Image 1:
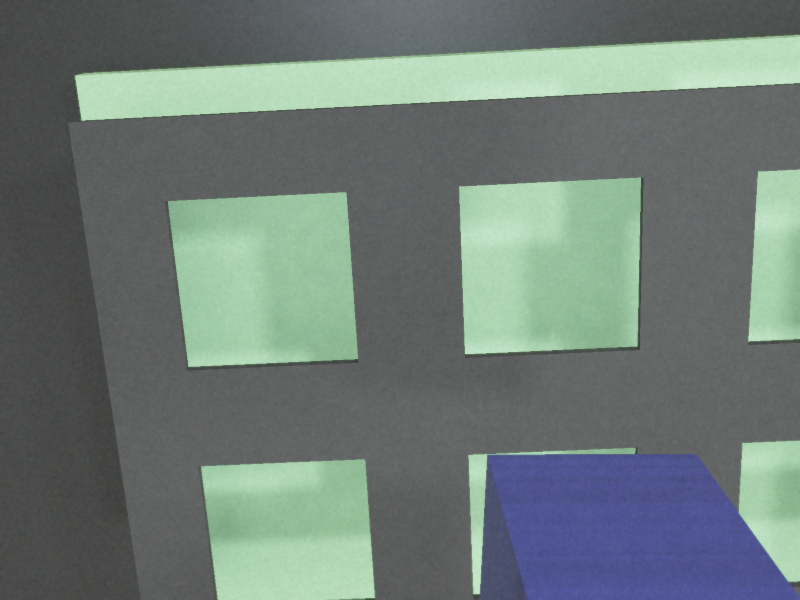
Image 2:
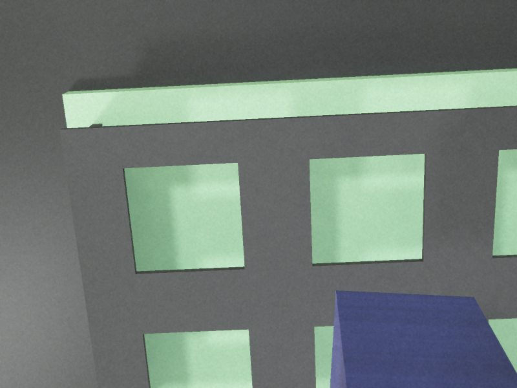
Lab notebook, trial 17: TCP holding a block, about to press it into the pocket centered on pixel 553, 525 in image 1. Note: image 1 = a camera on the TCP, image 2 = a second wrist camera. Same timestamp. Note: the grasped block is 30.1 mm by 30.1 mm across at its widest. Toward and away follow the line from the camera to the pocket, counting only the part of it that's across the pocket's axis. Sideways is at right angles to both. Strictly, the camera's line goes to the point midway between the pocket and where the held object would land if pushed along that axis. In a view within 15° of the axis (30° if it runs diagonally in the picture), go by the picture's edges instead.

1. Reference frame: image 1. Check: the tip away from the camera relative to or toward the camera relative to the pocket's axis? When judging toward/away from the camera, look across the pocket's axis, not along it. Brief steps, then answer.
Image 1: tip at [582, 543], pocket at [553, 525]
Image 2: tip at [398, 351], pocket at [367, 211]
Let g be the gap along the axis, d the offset away from image 1's camera, and s the offset to the right in image 1
s ≈ 3.9 mm
In image 1 it looks 3.5 mm out along the axis: 0.52 g + 0.85 d - 0.02 s = 3.5
In image 2 it looks 32.0 mm out along the axis: 0.36 g - 0.92 d - 0.15 s = 32.0
Solving: g = 39.5 mm, d = -20.0 mm
=> toward
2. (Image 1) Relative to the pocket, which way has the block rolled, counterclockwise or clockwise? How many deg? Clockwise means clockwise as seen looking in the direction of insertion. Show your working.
Across its tip, its midline runs from [486, 544] to [677, 543]
Matched to the pocket, that would run from [486, 550] to [678, 536]
So it's rolled about 4° clockwise
=> clockwise, 4°
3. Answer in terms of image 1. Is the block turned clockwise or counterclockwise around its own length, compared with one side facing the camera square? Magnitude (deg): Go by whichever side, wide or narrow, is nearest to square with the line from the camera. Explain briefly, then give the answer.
Across its tip, its midline runs from [486, 544] to [677, 543]
Square to the camera, that would run from [493, 577] to [674, 509]
So it's rolled about 24° clockwise
=> clockwise, 24°
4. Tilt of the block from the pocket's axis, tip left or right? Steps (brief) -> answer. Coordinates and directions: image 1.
Tip at [582, 543]
10 mm back along its center line: [598, 582]
If it were straight, that would be at [594, 582]
The difference has a component of 3.7 px right
At about 7.29 px/mm, that's 3.7 / 7.29 = 0.5 mm
Its back end leans asin(0.5 / 10) = 3° that way, so its tip points left
=> left
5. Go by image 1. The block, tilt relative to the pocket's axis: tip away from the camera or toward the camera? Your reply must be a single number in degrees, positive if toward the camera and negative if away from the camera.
1
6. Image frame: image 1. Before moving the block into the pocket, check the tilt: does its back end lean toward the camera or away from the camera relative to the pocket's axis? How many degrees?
away, 1°
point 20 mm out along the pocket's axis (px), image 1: [569, 586]
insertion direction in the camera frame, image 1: [0.01, -0.30, 0.95]
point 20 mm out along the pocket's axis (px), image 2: [380, 238]
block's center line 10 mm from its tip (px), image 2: [404, 376]
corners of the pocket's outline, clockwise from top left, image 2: [309, 159], [426, 153], [423, 261], [312, 266]
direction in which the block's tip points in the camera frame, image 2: [0.07, -0.30, 0.95]
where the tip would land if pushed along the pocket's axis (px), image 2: [371, 278]
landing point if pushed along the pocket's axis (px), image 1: [547, 429]
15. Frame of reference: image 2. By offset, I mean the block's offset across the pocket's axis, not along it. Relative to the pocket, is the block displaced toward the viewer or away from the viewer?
Away from the viewer
